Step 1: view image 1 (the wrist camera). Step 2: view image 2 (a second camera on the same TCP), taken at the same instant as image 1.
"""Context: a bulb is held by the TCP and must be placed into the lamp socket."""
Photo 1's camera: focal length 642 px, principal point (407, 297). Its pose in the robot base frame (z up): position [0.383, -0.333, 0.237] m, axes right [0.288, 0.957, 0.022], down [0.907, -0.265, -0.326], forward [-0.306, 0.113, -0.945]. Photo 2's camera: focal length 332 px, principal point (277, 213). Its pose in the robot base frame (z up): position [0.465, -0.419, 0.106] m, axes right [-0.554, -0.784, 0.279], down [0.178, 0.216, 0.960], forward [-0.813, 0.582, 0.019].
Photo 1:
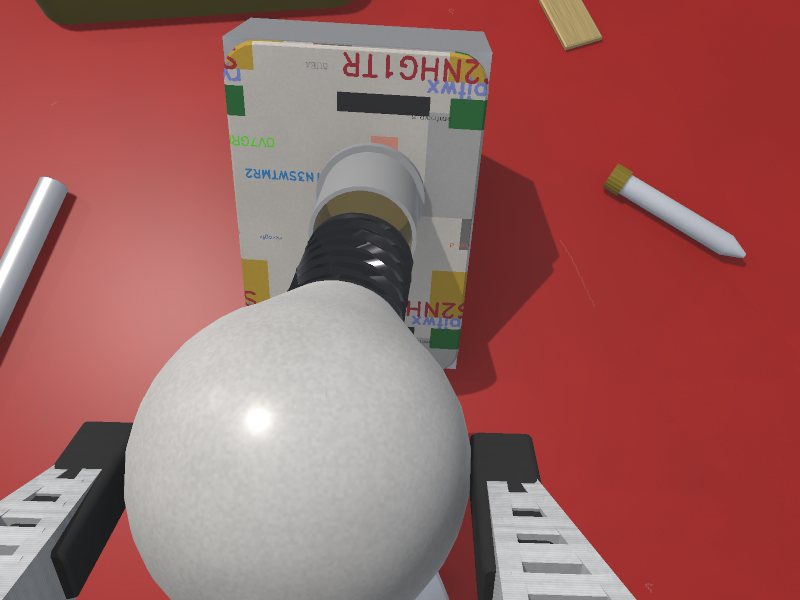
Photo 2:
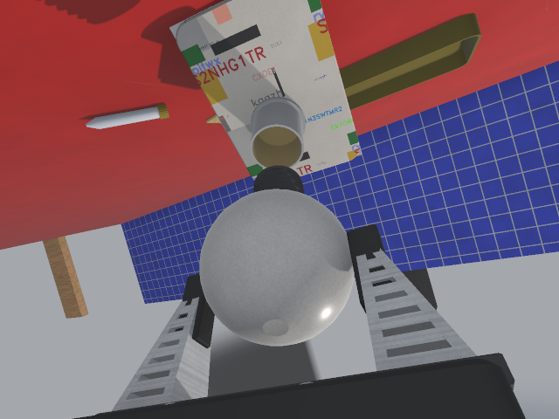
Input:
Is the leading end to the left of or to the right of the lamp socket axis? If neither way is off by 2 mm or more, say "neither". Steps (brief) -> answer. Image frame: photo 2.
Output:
Leading end at (278, 186), lamp socket at (277, 149)
Gap along the axis ≈ 24.3 mm
Pushed straight in, it lands at (279, 160)
Its miss has a component of 2.7 px to the right
Scale that way ≈ 1.78 px/mm
Offset = 2.7 / 1.78 = 1.5 mm
Answer: neither
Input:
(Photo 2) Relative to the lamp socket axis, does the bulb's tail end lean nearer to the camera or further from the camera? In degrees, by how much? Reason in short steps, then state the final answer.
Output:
Leading end at (278, 186)
50 mm back along its center line: (277, 249)
If it were straight, that would be at (276, 263)
The difference has a component of 12.8 px nearer to the camera
At about 1.63 px/mm, that's 12.8 / 1.63 = 7.9 mm
Its tail end leans asin(7.9 / 50) = 9° that way, so its leading end points further from the camera
Answer: Nearer, 9°
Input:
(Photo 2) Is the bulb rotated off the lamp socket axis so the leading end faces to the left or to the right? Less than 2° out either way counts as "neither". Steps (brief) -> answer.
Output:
Leading end at (278, 186)
50 mm back along its center line: (277, 249)
If it were straight, that would be at (276, 263)
The difference has a component of 0.4 px to the right
At about 2.53 px/mm, that's 0.4 / 2.53 = 0.2 mm
Its tail end leans asin(0.2 / 50) = 0° that way
Answer: neither
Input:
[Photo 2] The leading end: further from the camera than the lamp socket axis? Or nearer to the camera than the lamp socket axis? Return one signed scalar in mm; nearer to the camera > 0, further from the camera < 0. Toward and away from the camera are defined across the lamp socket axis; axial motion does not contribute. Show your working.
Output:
Photo 2: leading end at (278, 186), lamp socket at (277, 149)
Photo 1: leading end at (360, 255), lamp socket at (362, 237)
Let g be the gap along the axis, d the offset away from photo 2's camera, and s the offset to the right in photo 2
s ≈ 1.5 mm
In photo 2 it looks 18.9 mm out along the axis: 0.53 g + 0.85 d - 0.01 s = 18.9
In photo 1 it looks 4.4 mm out along the axis: 0.45 g - 0.86 d - 0.22 s = 4.4
Solving: g = 24.2 mm, d = 7.2 mm
Answer: -7.2
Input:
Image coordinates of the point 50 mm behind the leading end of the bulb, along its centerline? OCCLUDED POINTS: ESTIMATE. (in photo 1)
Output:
(315, 421)
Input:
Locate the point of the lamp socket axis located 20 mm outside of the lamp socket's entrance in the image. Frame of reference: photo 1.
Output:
(355, 273)
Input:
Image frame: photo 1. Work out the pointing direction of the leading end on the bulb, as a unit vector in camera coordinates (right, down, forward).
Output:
[0.10, -0.64, 0.76]
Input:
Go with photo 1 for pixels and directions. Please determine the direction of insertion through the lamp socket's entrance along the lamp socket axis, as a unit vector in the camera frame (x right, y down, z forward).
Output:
[0.03, -0.53, 0.85]
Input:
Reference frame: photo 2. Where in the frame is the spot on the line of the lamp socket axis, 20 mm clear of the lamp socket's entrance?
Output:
(276, 170)
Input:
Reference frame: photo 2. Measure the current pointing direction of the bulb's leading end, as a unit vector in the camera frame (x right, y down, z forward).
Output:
[0.01, -0.55, 0.83]
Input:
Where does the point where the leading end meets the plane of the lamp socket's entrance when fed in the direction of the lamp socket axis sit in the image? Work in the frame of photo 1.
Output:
(368, 213)
